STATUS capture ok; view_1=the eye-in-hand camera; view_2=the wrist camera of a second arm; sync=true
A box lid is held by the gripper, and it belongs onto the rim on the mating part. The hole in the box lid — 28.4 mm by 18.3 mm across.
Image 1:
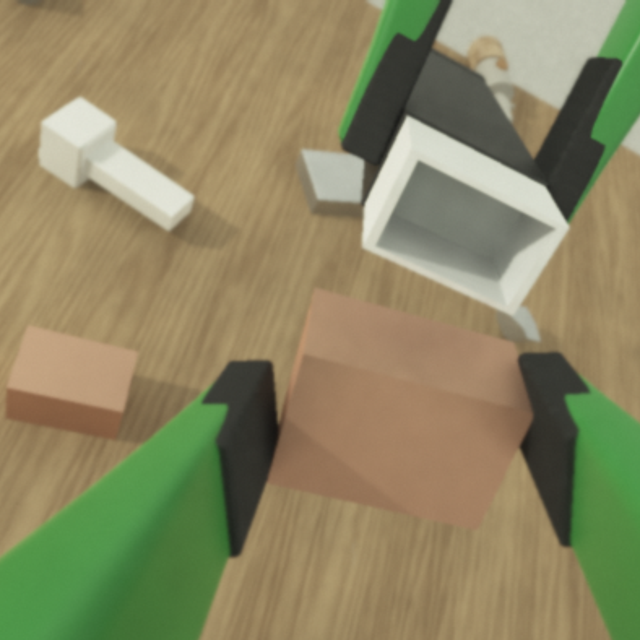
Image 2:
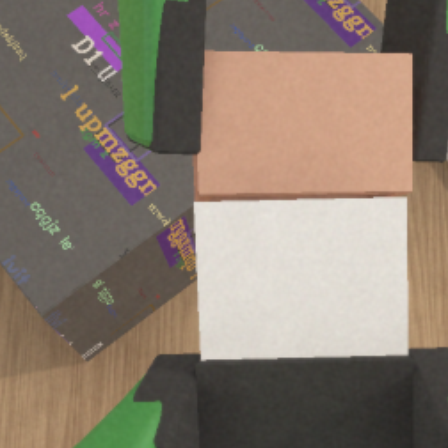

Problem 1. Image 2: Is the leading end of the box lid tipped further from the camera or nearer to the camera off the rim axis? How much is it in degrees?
0°
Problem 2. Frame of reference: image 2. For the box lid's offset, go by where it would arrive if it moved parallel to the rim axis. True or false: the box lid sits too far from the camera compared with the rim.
True
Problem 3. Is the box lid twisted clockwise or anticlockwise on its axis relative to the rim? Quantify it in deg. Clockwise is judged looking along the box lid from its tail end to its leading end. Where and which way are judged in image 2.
anticlockwise, 9°
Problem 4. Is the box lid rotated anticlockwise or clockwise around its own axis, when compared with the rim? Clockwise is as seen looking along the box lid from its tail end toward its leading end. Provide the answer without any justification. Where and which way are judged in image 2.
anticlockwise
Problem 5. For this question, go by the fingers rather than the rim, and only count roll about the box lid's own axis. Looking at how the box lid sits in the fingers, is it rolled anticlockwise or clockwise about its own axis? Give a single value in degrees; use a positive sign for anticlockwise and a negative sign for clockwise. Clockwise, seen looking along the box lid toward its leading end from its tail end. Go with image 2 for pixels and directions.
-19
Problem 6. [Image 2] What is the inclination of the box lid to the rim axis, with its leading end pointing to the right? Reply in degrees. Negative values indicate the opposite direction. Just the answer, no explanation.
0
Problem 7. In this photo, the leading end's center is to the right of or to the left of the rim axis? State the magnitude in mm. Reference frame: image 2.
left, 1 mm
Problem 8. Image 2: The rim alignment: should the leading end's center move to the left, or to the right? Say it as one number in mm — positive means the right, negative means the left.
1
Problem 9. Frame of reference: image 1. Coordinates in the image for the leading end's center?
(395, 373)
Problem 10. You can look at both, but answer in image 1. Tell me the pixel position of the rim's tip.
(465, 237)
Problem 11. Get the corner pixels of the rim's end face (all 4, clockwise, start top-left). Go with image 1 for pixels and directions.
(411, 148), (569, 227), (512, 315), (362, 247)
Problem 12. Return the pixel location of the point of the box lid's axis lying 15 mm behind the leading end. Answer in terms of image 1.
(397, 426)
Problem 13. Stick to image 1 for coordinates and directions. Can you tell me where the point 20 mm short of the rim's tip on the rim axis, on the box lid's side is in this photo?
(479, 294)
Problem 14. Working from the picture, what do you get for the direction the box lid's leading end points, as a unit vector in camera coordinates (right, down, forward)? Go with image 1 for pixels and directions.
[-0.03, -0.54, 0.84]
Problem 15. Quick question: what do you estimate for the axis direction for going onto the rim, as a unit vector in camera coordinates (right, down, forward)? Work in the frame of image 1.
[-0.03, -0.54, 0.84]
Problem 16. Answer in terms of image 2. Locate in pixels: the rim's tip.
(300, 202)
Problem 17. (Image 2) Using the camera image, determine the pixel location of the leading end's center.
(297, 198)
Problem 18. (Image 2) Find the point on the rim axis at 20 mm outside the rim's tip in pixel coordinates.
(296, 47)
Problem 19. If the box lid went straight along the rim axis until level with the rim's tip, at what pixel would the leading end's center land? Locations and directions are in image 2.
(297, 210)
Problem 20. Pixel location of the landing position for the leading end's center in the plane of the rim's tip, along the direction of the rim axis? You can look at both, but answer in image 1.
(395, 367)
